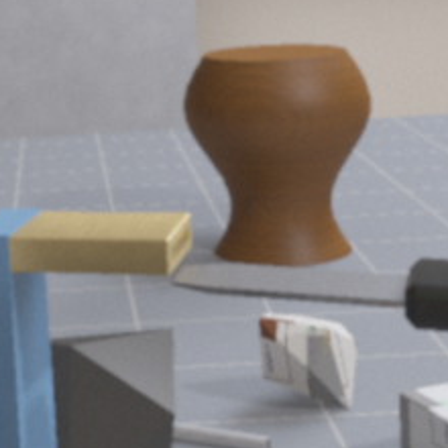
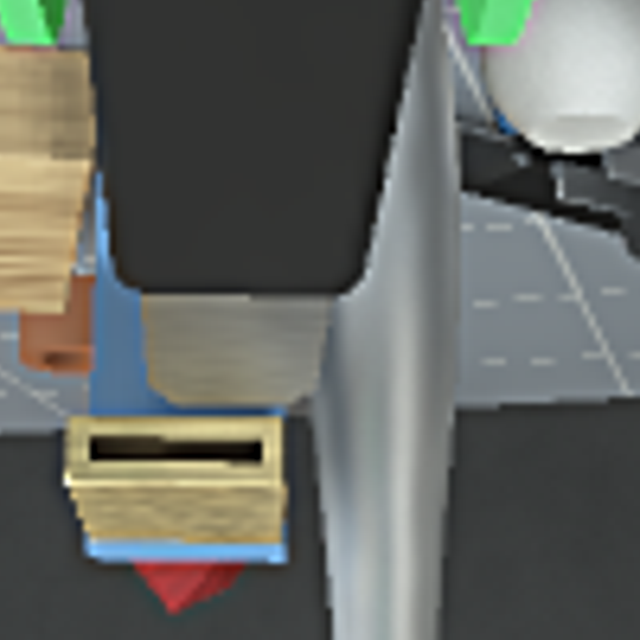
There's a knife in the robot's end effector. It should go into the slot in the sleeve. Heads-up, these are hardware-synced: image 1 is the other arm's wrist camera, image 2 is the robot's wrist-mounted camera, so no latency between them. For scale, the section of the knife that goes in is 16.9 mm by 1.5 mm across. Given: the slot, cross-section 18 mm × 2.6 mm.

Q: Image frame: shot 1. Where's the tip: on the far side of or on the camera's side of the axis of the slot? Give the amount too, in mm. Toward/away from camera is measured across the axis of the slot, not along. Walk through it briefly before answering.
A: Shot 1: tip at (177, 275), slot at (180, 243)
Shot 2: tip at (230, 402), slot at (175, 449)
Let g be the gap along the axis, d the offset away from shot 1's camera, and s the offset downward in shot 1
s ≈ 6.2 mm
In shot 1 it looks -0.5 mm out along the axis: 0.98 g + 0.2 d = -0.5
In shot 2 it looks 6.4 mm across the axis (right is positive): -0.9 d + 0.43 s = 6.4
Solving: g = 0.3 mm, d = -4.1 mm
=> Camera's side, 4.1 mm

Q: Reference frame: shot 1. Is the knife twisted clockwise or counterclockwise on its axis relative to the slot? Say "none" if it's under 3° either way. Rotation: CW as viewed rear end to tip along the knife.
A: none

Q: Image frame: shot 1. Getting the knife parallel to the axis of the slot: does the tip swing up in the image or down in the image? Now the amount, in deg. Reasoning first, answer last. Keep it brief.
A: Tip at (177, 275)
30 mm back along its center line: (334, 286)
If it were straight, that would be at (334, 278)
The difference has a component of 7.7 px down in the image
At about 5.4 px/mm, that's 7.7 / 5.4 = 1.4 mm
Its rear end leans asin(1.4 / 30) = 3° that way, so its tip points up in the image
=> Down, 3°

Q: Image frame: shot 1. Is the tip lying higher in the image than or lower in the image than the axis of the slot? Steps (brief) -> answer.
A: Tip at (177, 275), slot at (180, 243)
Gap along the axis ≈ 0.3 mm
Pushed straight in, it lands at (176, 275)
Its miss has a component of 31.9 px down in the image
Scale that way ≈ 5.15 px/mm
Offset = 31.9 / 5.15 = 6.2 mm
=> Lower
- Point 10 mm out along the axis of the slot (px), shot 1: (230, 244)
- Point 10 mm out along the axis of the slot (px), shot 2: (171, 425)
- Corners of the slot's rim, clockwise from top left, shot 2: (88, 435), (263, 438), (263, 462), (88, 460)
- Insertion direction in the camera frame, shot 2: [0.06, 0.38, 0.92]
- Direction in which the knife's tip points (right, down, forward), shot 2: [0.03, 0.42, 0.91]
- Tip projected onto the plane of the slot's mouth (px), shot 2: (230, 403)

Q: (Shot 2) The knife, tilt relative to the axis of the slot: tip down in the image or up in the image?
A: Down

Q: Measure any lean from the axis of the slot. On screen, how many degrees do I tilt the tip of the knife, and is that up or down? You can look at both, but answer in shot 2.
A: 2°, up
